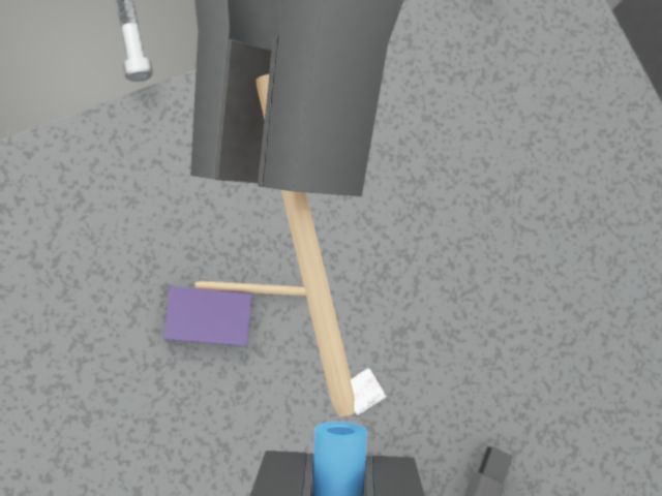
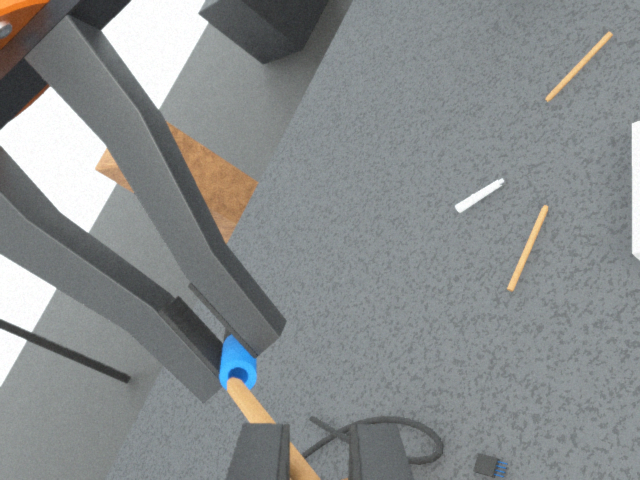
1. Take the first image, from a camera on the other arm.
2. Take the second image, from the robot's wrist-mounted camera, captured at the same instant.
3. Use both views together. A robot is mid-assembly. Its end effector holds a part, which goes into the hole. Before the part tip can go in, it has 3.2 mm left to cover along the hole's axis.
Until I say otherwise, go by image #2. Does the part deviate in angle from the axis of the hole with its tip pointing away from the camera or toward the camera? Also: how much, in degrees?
Away, 5°

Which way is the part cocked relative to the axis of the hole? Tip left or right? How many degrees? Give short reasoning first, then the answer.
Tip at (232, 382)
30 mm back along its center line: (273, 437)
If it were straight, that would be at (227, 449)
The difference has a component of 45.6 px right
At about 4.67 px/mm, that's 45.6 / 4.67 = 9.8 mm
Its tail end leans asin(9.8 / 30) = 19° that way, so its tip points left
So: Left, 19°

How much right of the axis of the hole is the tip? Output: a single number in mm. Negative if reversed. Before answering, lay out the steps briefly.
Tip at (232, 382), hole at (238, 377)
Gap along the axis ≈ 3.2 mm
Pushed straight in, it lands at (232, 376)
Its miss has a component of 5.5 px left
Scale that way ≈ 3.88 px/mm
Offset = 5.5 / 3.88 = 1.4 mm
So: -1.4
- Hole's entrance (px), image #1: (340, 429)
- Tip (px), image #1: (347, 414)
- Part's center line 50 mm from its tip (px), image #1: (285, 156)
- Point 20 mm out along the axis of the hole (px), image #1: (345, 322)
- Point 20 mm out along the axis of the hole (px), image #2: (235, 417)
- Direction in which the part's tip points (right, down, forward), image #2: [-0.41, -0.21, 0.89]
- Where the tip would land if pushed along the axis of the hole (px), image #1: (346, 431)

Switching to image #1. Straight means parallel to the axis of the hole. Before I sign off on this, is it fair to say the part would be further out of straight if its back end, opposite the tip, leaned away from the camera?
Yes

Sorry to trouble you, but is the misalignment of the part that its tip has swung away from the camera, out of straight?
No
